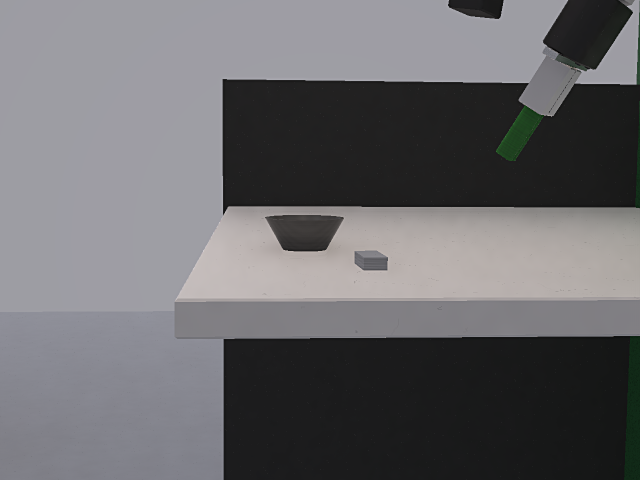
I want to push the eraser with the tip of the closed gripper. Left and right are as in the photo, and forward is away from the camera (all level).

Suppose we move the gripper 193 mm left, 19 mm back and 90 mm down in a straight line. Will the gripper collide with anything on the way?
No
